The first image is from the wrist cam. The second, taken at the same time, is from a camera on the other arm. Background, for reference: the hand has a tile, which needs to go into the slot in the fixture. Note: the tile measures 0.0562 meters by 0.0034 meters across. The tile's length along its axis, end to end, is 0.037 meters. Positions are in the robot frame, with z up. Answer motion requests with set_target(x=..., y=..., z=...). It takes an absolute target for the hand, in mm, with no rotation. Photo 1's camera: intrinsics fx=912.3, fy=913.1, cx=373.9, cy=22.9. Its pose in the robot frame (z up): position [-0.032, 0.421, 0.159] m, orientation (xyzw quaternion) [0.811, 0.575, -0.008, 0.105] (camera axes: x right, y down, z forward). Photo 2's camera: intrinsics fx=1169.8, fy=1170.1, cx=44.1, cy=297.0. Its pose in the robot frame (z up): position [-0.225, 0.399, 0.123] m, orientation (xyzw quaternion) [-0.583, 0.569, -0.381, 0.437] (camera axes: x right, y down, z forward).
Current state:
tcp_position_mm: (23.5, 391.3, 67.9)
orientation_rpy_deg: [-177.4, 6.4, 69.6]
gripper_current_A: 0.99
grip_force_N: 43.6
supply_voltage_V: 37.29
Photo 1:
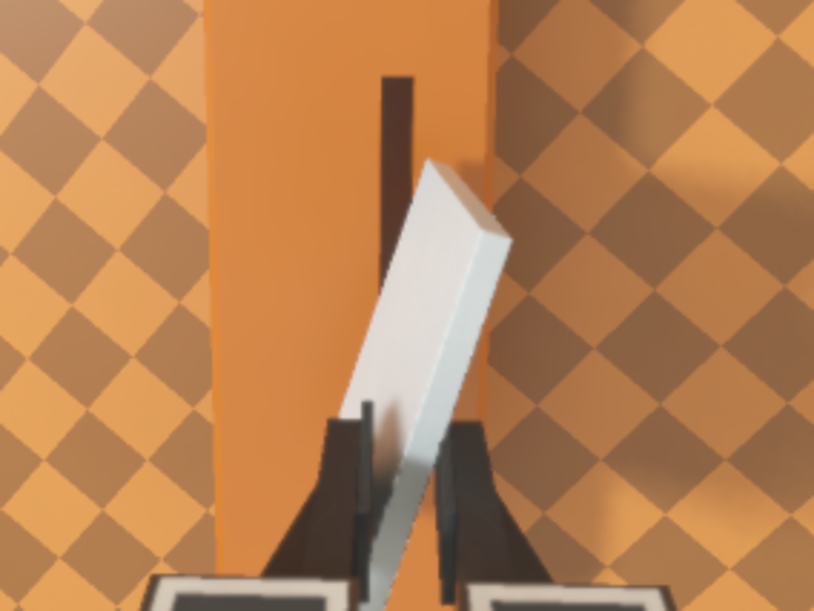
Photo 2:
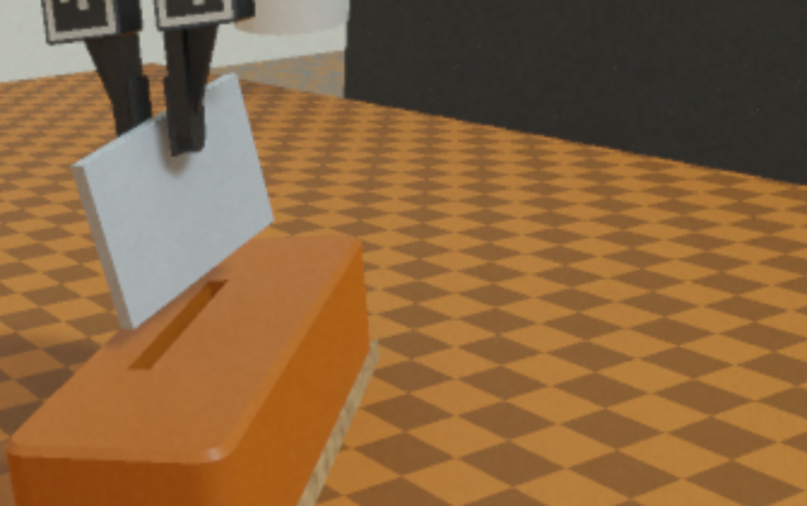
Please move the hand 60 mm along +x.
set_target(x=83.5, y=391.3, z=67.9)
